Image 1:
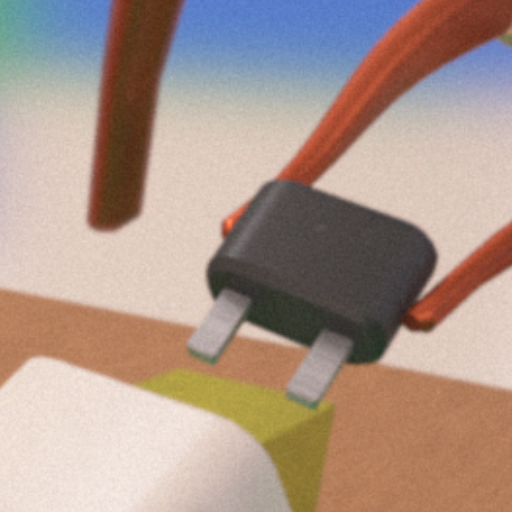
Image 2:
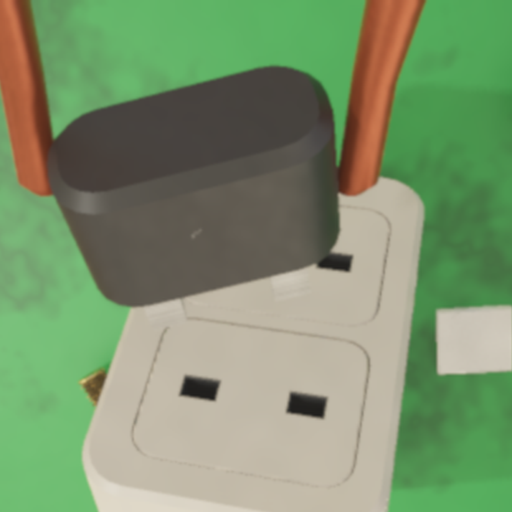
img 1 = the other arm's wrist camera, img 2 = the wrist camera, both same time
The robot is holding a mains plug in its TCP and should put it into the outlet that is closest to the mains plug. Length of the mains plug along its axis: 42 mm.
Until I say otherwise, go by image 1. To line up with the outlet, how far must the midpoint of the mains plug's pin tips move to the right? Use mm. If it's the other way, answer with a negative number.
+2.9
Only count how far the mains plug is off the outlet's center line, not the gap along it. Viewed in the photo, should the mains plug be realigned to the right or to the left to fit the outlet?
Right
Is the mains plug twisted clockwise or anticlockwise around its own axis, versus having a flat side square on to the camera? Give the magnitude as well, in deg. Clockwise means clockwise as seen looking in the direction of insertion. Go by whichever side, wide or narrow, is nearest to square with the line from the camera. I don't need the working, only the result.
Clockwise, 15°
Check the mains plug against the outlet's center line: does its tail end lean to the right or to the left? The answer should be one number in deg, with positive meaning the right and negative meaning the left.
-8
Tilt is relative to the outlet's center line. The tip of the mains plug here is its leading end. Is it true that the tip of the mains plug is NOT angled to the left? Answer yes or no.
yes
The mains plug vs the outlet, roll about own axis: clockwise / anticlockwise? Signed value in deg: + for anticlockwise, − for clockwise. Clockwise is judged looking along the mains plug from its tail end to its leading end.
+22
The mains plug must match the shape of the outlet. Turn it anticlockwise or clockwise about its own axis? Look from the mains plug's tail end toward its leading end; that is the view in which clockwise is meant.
Clockwise
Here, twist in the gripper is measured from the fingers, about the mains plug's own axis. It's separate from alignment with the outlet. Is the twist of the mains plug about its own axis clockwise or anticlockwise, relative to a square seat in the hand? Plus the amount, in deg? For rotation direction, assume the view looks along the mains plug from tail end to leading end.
Anticlockwise, 9°
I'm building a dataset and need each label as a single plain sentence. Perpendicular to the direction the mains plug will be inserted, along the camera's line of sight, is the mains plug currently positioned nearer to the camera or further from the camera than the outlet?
It is positioned further from the camera.
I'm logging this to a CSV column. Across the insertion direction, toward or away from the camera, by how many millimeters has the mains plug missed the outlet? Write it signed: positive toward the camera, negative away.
-2.8
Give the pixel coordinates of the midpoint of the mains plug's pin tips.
(249, 377)
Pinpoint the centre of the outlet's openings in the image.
(177, 480)
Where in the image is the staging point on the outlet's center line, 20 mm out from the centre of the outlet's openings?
(240, 409)
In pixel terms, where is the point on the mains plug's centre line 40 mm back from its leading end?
(343, 232)
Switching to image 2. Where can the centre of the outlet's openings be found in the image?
(252, 396)
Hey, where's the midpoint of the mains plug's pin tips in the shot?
(229, 304)
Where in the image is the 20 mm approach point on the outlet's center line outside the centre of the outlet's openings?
(252, 336)
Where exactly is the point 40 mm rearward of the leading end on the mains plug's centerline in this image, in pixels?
(187, 138)
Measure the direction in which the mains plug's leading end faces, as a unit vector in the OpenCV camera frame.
[0.18, 0.48, 0.86]
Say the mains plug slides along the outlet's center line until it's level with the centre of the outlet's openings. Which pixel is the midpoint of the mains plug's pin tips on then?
(233, 392)
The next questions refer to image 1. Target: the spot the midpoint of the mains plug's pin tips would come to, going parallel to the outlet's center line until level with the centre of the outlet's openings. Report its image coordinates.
(161, 474)
